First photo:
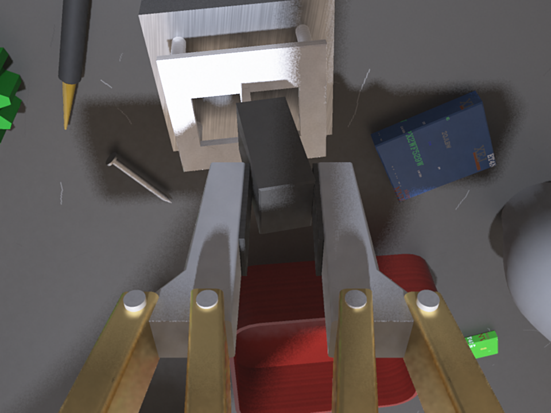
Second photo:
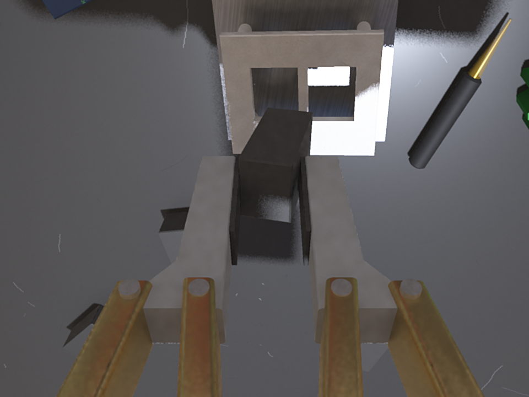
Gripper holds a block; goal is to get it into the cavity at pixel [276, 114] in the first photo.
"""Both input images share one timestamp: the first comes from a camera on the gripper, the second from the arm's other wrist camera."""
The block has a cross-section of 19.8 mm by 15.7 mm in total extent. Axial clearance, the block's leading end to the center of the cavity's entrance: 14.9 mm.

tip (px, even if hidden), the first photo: (260, 122)
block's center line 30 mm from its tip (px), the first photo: (280, 189)
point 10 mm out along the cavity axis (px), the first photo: (279, 131)
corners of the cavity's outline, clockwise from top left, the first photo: (250, 92), (299, 87), (300, 135), (255, 140)
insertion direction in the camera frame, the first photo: [-0.10, -0.70, 0.71]
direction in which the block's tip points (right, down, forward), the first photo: [-0.22, -0.74, 0.64]
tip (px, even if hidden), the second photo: (289, 135)
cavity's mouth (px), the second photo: (275, 95)
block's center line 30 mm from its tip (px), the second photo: (270, 178)
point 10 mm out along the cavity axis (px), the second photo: (272, 107)
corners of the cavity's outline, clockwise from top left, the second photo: (249, 67), (297, 67), (298, 121), (253, 120)
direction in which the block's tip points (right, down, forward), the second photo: [0.22, -0.52, 0.82]
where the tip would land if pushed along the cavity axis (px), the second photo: (292, 115)
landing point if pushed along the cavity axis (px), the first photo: (257, 97)
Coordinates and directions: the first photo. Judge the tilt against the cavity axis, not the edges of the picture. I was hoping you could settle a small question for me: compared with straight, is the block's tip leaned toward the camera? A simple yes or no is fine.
Yes
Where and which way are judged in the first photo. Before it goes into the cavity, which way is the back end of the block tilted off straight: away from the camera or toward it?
The back end is tilted 5° away from the camera.
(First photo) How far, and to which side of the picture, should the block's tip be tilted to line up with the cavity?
6° to the right
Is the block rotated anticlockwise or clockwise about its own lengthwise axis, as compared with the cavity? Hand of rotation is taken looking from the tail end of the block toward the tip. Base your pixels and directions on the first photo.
clockwise
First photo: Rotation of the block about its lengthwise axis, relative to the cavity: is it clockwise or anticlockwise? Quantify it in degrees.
clockwise, 3°
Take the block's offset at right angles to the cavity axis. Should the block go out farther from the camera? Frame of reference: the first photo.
Yes
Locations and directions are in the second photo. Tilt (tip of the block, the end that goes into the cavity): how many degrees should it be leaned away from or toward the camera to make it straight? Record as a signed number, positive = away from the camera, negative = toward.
-3°
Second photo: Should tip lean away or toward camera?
toward
